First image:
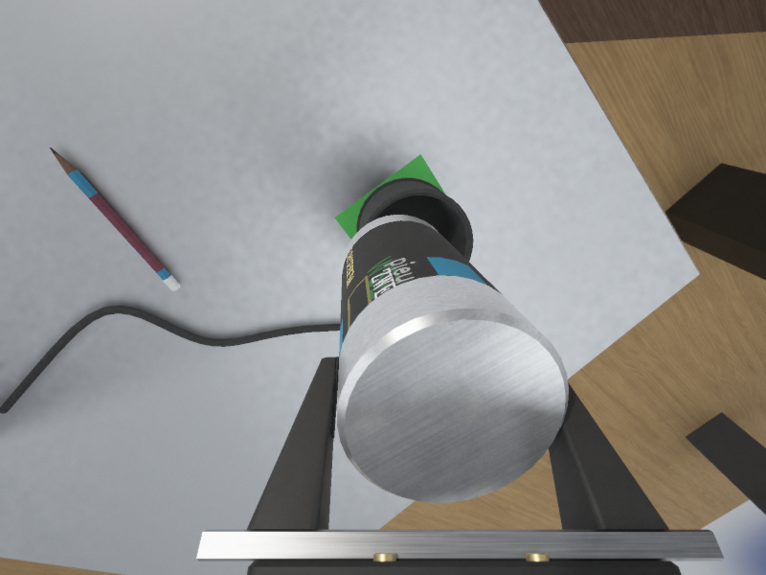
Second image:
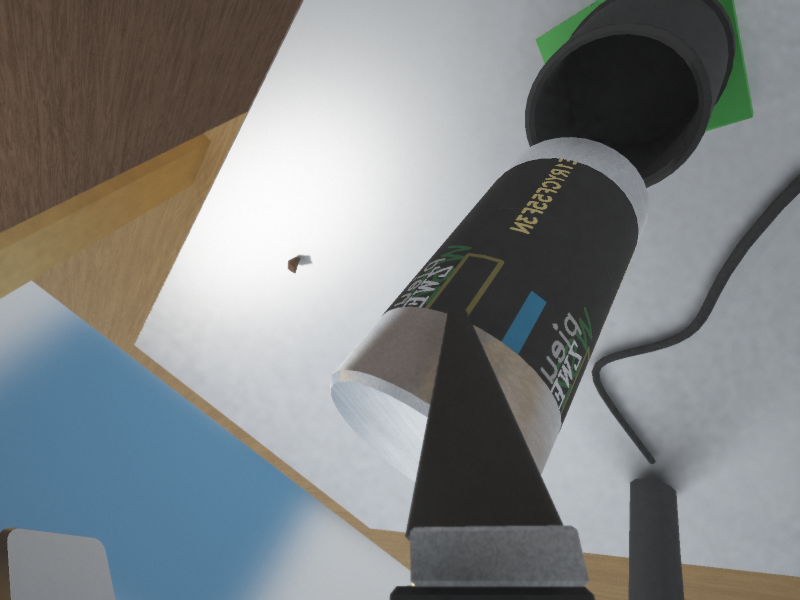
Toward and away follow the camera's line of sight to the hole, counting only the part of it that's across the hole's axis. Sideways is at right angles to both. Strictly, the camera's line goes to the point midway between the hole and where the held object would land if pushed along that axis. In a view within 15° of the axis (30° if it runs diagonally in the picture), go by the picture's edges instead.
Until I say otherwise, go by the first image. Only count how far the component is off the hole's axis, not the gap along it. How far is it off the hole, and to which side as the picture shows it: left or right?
17.9 mm to the left
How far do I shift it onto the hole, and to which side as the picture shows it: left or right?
17.9 mm to the right
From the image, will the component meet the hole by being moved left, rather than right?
No
